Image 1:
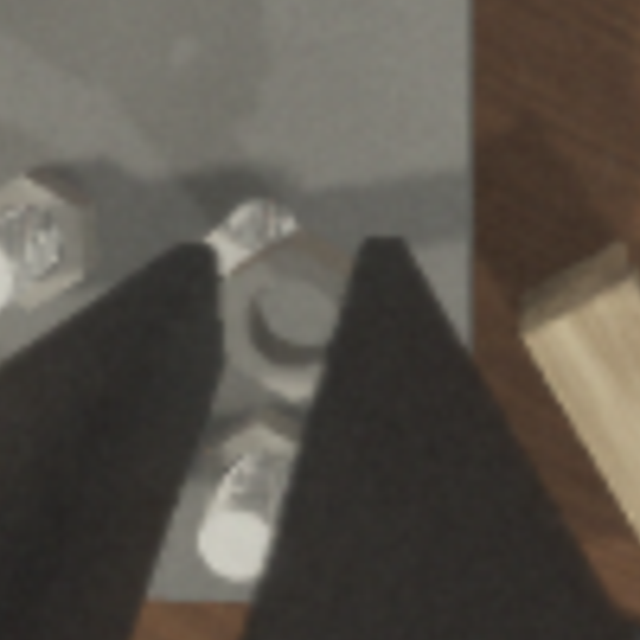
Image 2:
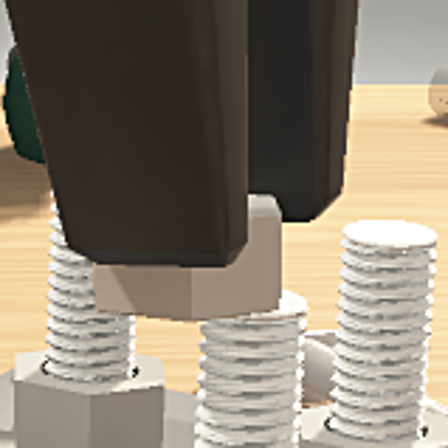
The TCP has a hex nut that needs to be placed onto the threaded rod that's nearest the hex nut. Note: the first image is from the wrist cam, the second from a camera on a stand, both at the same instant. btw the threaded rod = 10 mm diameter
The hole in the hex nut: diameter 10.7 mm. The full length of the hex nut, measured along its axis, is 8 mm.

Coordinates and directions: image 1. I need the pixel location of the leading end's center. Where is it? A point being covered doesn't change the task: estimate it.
(304, 302)
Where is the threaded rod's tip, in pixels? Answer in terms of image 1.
(225, 280)
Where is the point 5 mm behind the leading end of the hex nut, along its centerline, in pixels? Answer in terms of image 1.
(297, 315)
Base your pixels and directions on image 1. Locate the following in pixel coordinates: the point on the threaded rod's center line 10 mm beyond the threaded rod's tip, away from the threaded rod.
(210, 299)
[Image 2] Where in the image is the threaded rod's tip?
(254, 299)
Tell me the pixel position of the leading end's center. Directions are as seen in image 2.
(185, 301)
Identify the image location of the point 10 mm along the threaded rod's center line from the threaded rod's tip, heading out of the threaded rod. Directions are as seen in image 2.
(261, 191)
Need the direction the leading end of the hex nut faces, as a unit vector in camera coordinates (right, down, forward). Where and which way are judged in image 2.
[-0.01, 0.97, 0.23]
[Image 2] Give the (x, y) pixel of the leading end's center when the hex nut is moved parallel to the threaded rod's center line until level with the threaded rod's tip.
(184, 318)
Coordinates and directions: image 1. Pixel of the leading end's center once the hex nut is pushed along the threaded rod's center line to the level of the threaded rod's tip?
(305, 299)
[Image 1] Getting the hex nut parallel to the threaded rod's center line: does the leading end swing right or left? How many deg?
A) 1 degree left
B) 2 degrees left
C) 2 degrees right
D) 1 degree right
B
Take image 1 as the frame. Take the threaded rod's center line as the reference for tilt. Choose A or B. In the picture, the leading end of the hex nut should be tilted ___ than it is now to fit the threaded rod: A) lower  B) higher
A
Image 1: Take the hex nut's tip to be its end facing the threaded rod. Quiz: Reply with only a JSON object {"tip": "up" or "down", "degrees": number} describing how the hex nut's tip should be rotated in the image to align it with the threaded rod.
{"tip": "down", "degrees": 4}
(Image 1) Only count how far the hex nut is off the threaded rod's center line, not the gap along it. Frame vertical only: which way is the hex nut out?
Toward the bottom
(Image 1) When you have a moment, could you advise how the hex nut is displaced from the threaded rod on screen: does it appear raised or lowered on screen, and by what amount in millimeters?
Lowered, 2 mm
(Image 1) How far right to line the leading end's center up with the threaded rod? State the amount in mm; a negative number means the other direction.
-10
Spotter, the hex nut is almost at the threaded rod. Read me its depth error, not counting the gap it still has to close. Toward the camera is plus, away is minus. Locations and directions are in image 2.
+8 mm
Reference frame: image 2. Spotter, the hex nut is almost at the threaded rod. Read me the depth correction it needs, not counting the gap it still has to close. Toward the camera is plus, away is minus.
-8 mm
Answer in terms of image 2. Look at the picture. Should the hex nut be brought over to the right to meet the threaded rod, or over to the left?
right
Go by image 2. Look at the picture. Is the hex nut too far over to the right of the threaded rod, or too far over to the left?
left
